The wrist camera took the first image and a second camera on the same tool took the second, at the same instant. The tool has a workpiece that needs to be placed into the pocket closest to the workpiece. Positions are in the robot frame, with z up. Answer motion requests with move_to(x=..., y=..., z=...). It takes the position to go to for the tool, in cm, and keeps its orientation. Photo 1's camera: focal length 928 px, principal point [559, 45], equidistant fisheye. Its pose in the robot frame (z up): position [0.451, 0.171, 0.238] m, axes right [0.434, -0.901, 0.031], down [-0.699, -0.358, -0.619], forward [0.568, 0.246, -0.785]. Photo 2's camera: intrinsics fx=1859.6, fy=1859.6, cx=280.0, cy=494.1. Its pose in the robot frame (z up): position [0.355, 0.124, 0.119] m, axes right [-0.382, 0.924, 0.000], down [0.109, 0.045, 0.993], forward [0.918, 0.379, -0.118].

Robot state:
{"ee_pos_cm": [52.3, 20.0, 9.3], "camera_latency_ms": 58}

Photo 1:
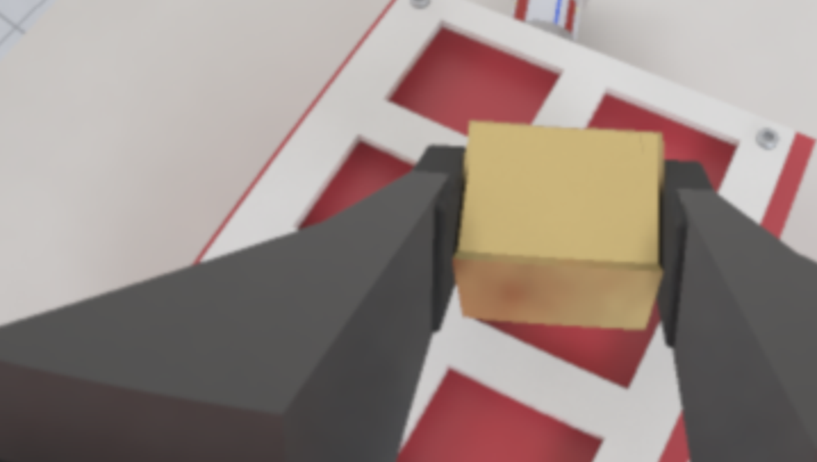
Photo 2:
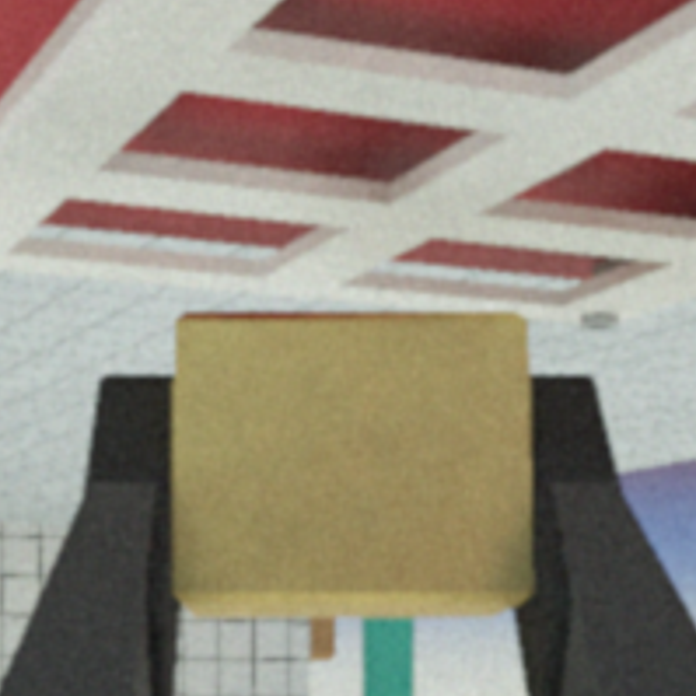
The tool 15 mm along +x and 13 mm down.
move_to(x=53.8, y=20.0, z=8.0)

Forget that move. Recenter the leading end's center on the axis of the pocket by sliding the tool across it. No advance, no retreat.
move_to(x=52.5, y=19.6, z=9.3)

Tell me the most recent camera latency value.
58 ms
